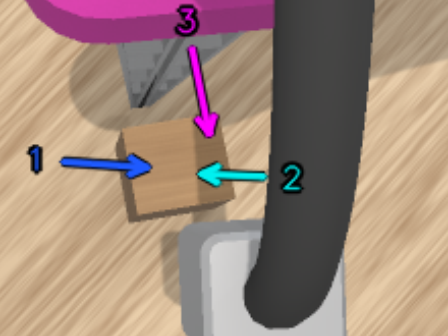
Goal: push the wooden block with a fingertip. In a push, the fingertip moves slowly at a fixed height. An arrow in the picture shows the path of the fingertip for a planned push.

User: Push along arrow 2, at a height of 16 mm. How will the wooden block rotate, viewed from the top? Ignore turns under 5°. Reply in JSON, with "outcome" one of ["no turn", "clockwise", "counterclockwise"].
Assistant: {"outcome": "no turn"}

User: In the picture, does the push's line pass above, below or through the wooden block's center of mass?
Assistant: Through it

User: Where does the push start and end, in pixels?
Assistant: From [263, 176] to [201, 173]
